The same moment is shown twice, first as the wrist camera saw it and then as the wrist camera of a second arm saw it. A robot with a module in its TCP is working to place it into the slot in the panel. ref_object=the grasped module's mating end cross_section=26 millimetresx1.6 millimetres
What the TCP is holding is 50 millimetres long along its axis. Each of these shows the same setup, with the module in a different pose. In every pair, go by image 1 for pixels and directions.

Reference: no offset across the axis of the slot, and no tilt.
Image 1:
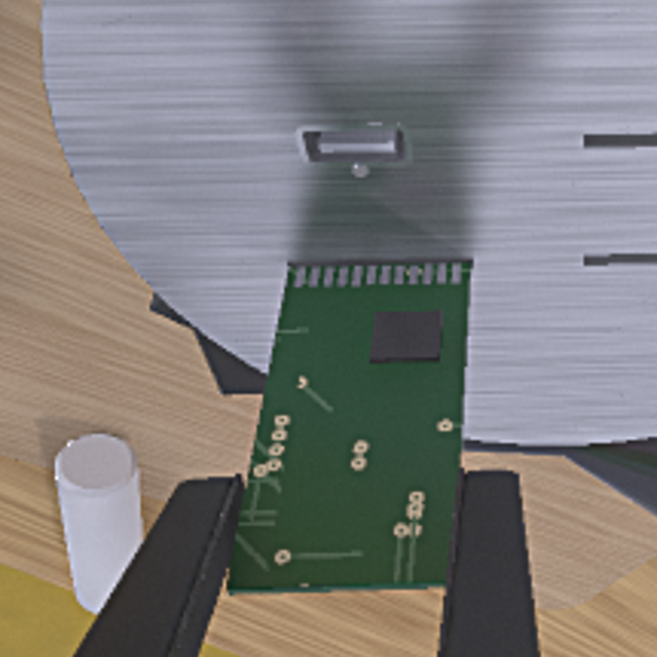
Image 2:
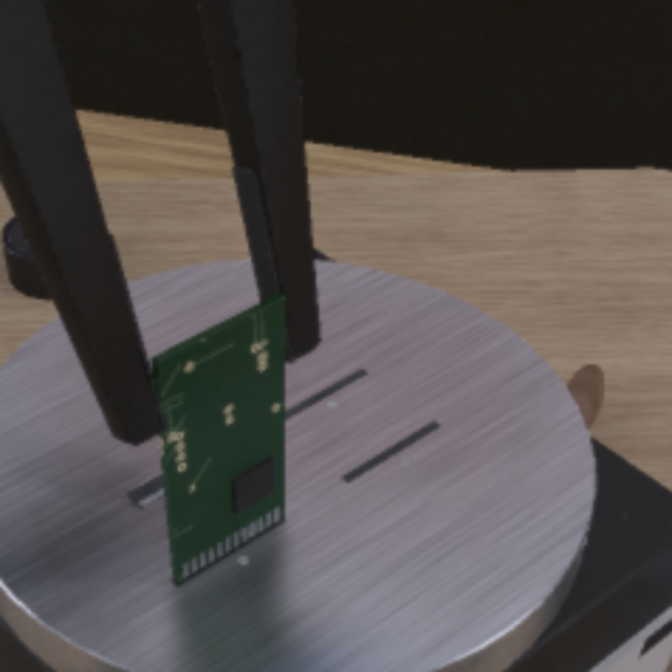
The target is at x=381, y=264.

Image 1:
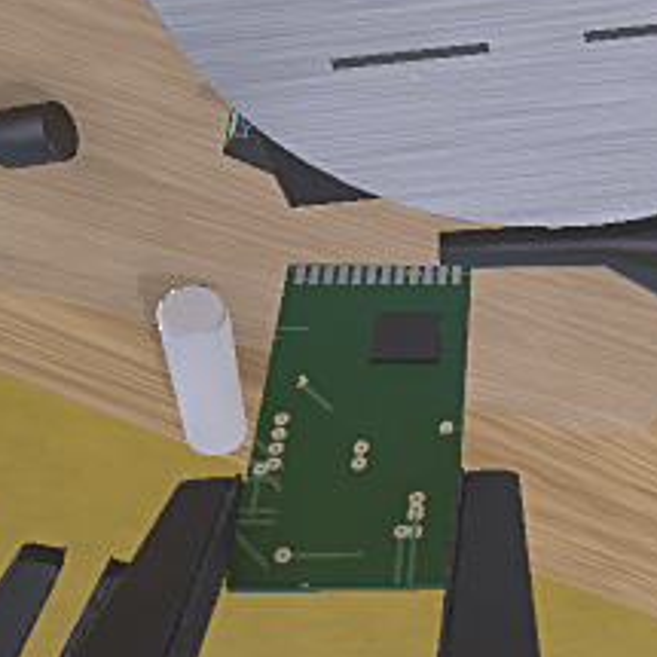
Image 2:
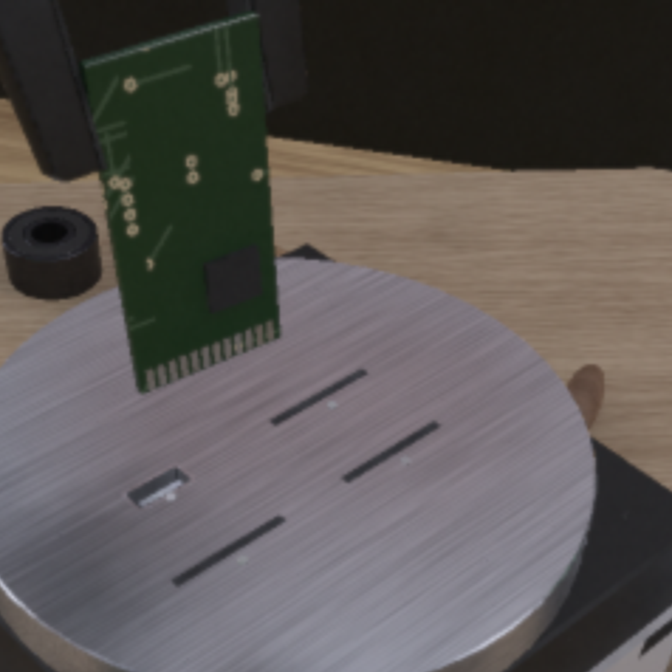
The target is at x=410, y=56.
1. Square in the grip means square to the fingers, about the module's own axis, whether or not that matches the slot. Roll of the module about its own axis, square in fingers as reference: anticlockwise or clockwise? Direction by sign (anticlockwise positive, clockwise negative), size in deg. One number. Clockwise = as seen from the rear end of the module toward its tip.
-2
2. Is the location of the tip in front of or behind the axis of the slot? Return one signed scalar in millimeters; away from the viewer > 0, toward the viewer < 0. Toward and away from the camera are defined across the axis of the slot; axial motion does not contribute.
0.6
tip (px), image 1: x=380, y=267

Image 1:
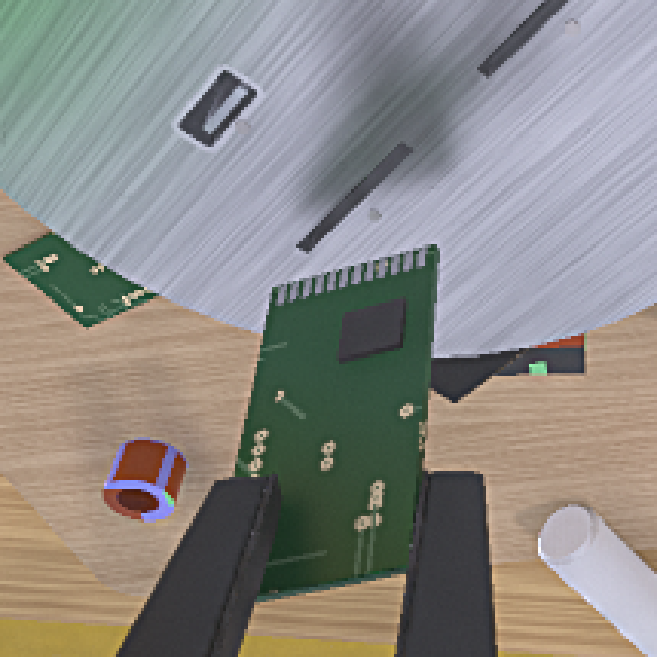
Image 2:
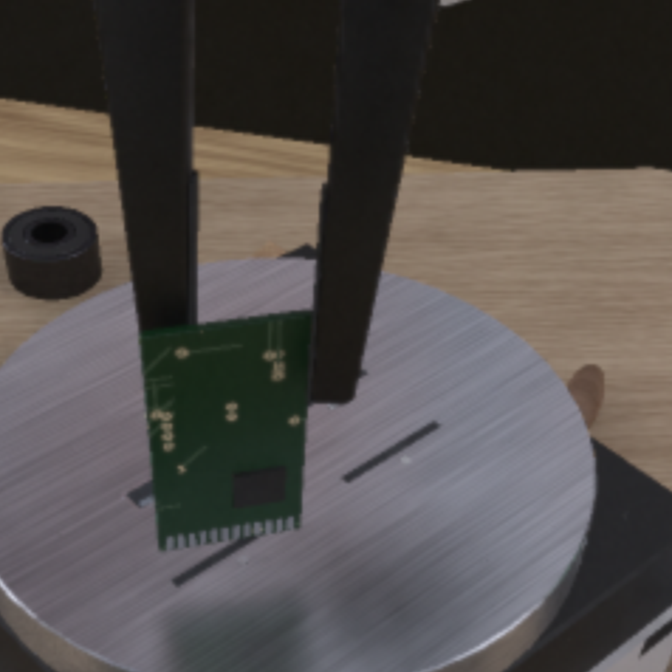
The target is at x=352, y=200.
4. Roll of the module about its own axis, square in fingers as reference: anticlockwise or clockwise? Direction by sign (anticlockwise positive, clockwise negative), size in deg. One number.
19
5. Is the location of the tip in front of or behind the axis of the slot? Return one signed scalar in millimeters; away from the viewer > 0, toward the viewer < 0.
4.8
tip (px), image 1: x=355, y=268

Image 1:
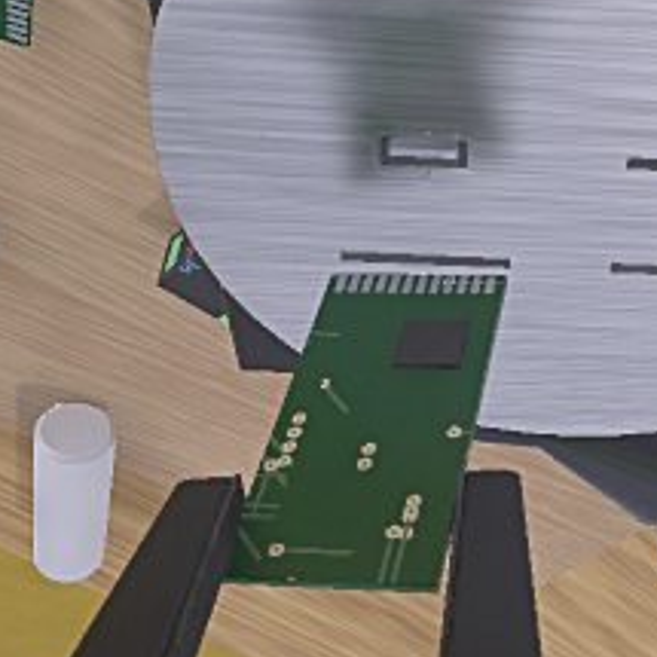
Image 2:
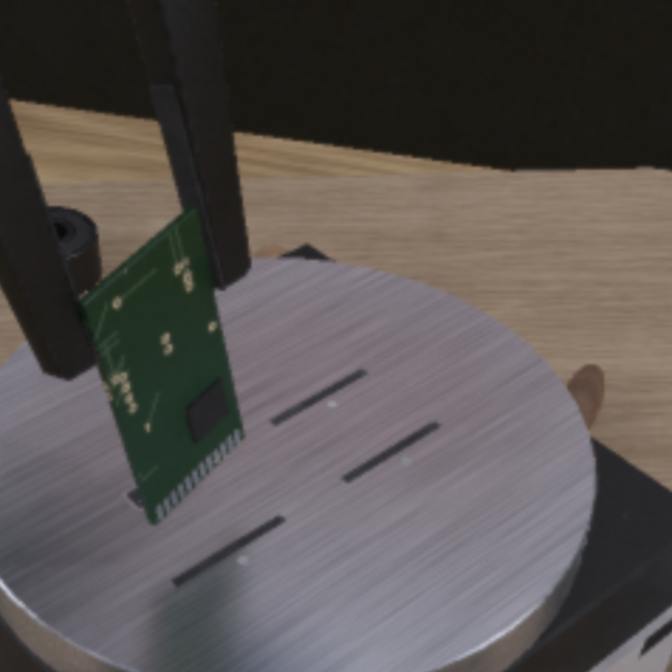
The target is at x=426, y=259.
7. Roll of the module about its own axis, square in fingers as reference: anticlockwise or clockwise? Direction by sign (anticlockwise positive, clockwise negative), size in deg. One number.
5
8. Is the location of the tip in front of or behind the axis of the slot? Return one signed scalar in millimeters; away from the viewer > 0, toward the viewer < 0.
-8.6
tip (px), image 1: x=419, y=277

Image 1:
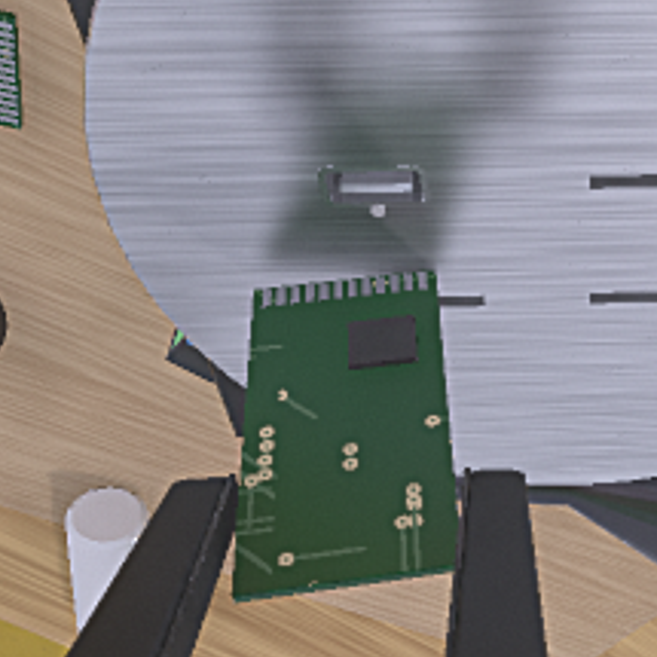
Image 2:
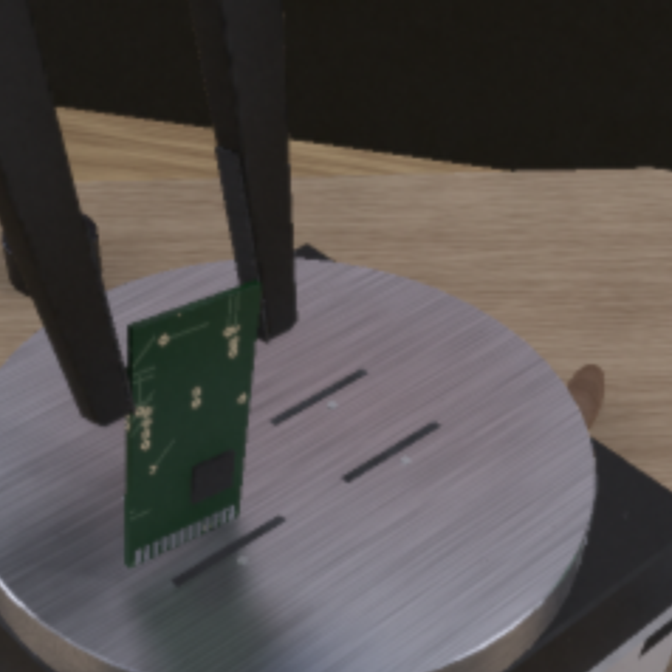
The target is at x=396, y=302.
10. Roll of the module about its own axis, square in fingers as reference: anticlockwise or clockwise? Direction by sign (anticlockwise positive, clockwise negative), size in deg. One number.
0
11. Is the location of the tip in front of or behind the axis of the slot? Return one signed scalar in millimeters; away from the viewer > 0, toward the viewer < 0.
-4.4
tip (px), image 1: x=346, y=282

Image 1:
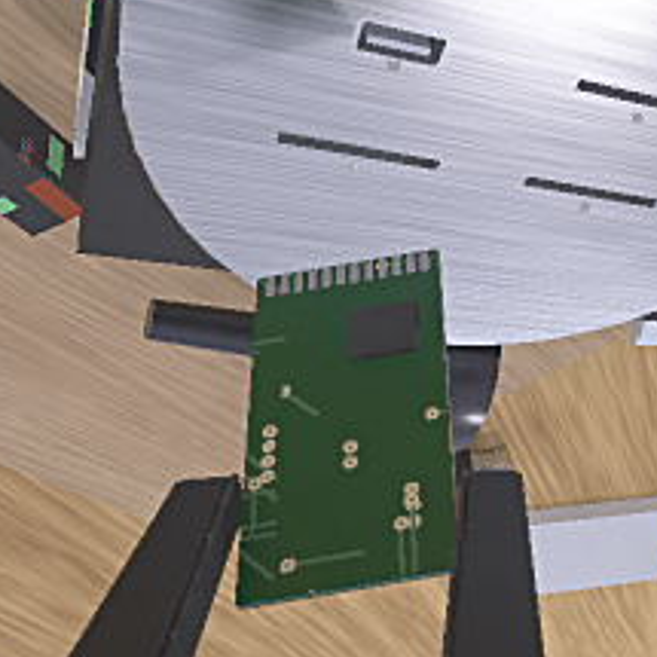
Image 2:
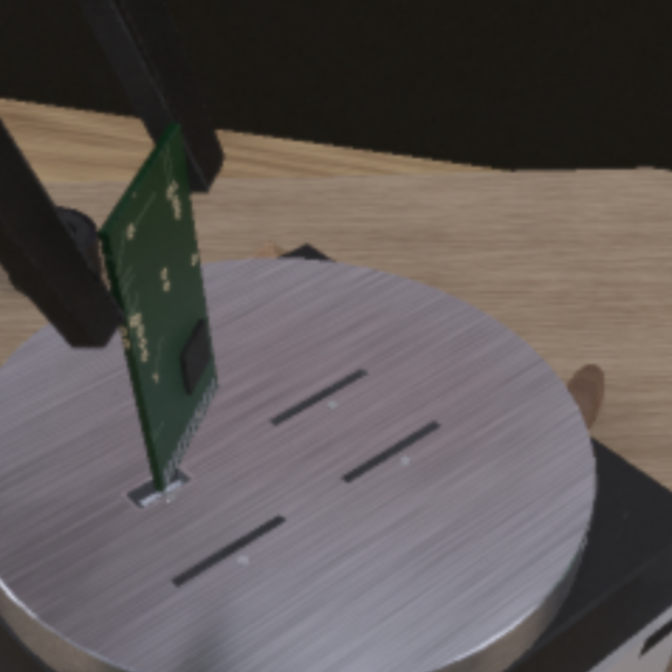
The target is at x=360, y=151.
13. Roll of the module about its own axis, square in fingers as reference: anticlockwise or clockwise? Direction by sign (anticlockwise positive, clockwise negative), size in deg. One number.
6
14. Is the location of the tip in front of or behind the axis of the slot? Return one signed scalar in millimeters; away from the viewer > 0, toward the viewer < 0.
-5.0
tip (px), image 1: x=349, y=265
